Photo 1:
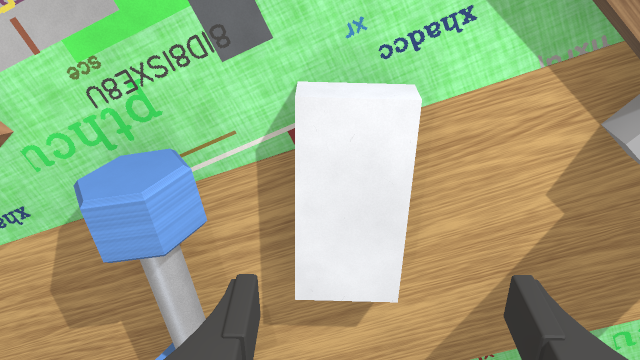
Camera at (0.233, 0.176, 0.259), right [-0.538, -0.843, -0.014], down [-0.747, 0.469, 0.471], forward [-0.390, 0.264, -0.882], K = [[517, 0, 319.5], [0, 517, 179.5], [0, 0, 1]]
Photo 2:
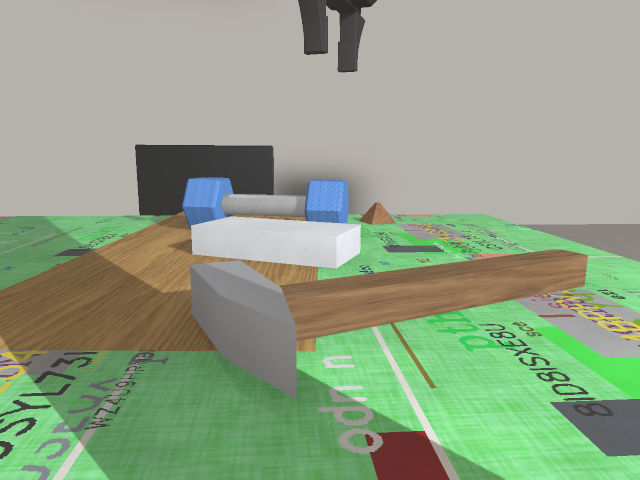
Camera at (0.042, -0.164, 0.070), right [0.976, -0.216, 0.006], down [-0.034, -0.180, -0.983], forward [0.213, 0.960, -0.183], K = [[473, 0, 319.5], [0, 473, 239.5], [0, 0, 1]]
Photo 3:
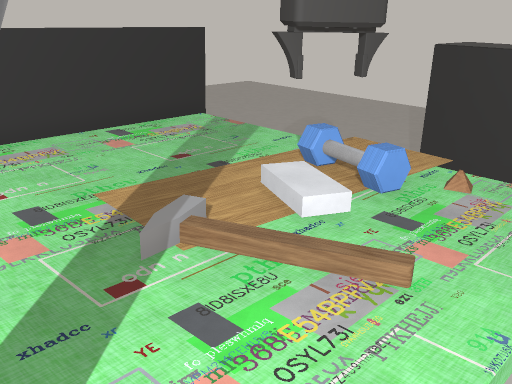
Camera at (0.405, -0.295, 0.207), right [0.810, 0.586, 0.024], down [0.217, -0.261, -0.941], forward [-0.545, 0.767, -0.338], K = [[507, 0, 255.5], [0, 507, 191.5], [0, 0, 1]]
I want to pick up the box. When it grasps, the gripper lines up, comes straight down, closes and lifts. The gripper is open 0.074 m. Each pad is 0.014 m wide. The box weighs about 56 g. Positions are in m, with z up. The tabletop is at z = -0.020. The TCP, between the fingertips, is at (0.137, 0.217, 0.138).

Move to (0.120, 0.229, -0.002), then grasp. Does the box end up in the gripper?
Yes.

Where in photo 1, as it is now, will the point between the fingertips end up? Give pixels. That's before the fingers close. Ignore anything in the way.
(355, 155)
